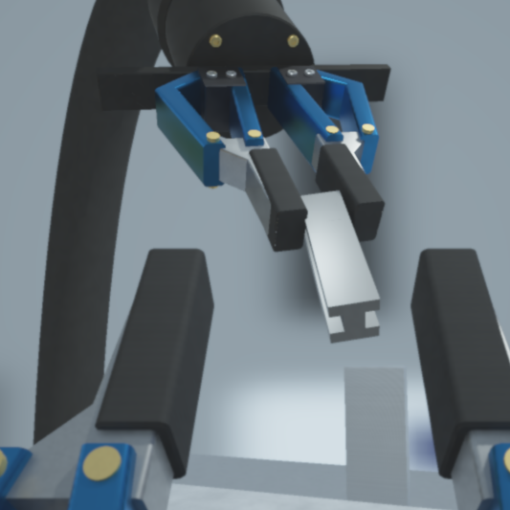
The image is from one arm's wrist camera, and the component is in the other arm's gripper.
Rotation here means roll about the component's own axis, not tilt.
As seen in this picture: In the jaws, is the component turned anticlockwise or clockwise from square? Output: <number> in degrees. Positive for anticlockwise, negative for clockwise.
9

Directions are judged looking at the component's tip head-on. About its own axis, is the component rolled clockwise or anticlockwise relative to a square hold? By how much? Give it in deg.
anticlockwise, 9°

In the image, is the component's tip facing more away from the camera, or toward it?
toward
